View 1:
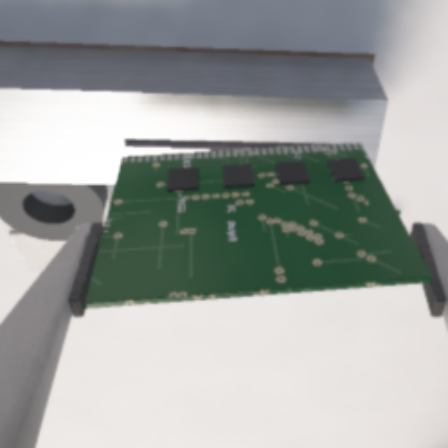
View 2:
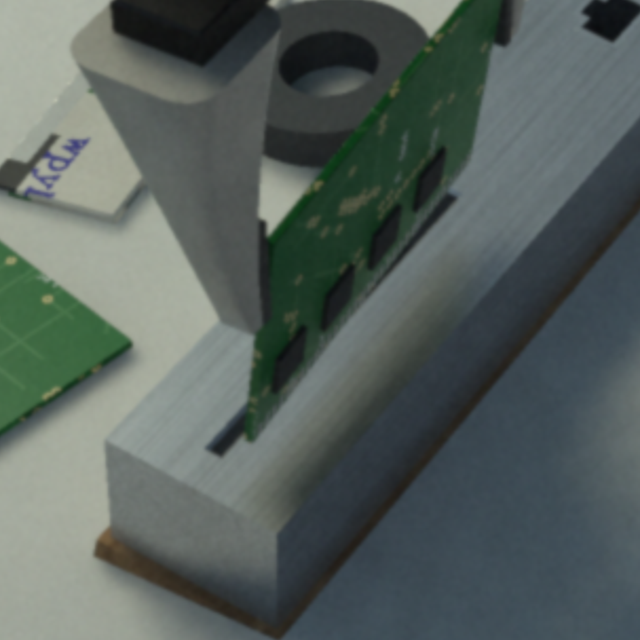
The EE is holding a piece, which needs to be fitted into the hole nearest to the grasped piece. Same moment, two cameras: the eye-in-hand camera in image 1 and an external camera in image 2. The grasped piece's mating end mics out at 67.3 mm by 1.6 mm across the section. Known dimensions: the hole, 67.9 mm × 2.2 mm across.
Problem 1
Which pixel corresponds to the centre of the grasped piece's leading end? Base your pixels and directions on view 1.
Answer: [243, 151]
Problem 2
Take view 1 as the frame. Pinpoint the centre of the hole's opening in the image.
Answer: [241, 145]
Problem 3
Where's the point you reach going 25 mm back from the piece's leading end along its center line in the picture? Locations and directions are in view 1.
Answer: [250, 203]
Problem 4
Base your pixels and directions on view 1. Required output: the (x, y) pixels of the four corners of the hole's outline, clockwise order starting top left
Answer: [128, 139], [352, 145], [351, 151], [128, 146]
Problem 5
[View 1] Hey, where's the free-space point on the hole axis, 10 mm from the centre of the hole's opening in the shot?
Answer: [241, 166]
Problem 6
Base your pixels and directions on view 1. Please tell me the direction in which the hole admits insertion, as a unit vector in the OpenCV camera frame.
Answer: [-0.04, -0.49, 0.87]
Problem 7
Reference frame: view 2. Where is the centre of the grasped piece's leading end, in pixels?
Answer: [361, 294]
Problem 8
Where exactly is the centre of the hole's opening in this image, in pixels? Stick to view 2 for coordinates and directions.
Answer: [340, 315]
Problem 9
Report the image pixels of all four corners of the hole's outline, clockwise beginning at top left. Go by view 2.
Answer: [445, 191], [456, 197], [224, 451], [212, 445]
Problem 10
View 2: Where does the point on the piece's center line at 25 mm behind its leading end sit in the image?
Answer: [375, 206]
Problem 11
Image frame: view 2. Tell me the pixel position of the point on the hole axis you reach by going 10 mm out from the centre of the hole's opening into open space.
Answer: [341, 276]
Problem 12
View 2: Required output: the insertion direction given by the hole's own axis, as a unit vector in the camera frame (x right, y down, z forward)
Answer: [-0.16, 0.68, 0.71]
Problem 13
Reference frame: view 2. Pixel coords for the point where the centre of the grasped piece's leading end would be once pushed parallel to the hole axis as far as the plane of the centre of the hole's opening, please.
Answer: [360, 327]
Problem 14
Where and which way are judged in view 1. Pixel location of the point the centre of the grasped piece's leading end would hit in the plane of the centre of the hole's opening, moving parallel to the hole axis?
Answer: [242, 133]
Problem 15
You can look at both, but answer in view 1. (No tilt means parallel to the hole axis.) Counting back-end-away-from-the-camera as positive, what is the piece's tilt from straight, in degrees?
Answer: -6.3 degrees
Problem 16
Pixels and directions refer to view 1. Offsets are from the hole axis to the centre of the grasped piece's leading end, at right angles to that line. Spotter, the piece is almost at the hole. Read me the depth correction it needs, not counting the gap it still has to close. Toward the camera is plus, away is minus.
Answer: -4.3 mm
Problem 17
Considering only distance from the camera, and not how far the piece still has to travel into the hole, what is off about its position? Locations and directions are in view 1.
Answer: It is too close to the camera
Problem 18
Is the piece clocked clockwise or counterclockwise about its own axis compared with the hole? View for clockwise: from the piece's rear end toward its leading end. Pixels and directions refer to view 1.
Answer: counterclockwise
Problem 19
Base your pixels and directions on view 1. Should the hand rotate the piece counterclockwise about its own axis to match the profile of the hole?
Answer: no
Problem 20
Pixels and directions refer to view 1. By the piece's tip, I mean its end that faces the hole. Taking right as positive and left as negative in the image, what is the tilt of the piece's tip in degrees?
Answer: -3.3°
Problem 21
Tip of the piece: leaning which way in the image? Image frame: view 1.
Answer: Left
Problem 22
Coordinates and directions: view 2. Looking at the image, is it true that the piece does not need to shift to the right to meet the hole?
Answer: Yes
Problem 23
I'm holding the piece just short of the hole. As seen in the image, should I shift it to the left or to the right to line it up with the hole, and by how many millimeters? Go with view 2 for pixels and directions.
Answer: To the left, 3.4 mm
